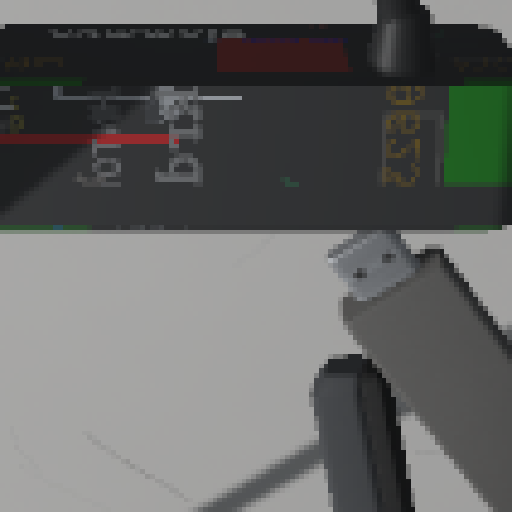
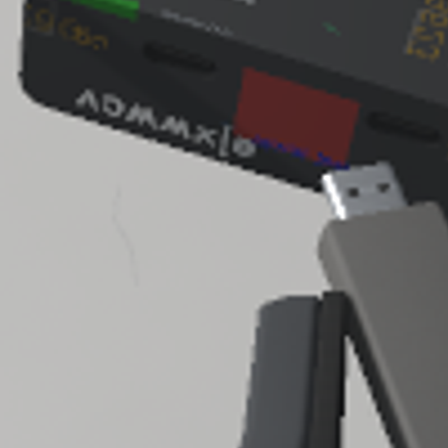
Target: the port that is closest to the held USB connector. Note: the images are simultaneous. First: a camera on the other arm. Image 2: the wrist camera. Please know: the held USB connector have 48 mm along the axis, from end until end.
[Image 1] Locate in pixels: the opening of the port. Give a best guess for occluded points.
(394, 207)
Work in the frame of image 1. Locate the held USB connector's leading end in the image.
(356, 239)
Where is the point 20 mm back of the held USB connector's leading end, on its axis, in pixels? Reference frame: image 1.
(448, 359)
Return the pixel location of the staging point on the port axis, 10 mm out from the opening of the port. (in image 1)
(390, 288)
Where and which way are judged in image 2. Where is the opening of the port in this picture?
(403, 129)
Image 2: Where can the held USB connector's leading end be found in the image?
(355, 173)
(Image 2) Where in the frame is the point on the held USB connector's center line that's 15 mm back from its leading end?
(403, 286)
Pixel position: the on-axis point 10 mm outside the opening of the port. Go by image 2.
(382, 194)
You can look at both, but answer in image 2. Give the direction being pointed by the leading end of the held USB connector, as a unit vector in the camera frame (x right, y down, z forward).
[-0.37, -0.68, 0.63]
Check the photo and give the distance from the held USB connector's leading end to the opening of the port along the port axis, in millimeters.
5.5 mm
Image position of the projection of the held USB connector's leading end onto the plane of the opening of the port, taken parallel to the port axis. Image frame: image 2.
(368, 138)
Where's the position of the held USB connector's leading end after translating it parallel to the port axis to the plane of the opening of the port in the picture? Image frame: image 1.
(358, 194)
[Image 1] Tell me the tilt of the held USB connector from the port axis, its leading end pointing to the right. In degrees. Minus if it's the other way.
-33.9
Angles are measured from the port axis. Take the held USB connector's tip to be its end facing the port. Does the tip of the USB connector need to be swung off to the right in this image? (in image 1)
Yes.
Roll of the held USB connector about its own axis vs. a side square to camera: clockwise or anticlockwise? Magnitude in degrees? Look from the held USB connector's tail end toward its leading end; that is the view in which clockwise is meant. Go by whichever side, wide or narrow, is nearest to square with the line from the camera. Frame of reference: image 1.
Can't tell exactly from this view: somewhere between 6.0 degrees clockwise and 24.0 degrees anticlockwise. A closer look or another angle would help.
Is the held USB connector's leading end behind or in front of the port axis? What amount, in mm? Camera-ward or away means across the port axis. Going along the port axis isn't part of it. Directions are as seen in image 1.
Behind, 2.6 mm
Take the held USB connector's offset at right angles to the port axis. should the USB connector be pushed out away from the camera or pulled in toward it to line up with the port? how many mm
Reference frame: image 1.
pulled in toward the camera, 2.6 mm
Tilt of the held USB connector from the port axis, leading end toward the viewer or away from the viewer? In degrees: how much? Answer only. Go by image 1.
Toward, 8.5 degrees
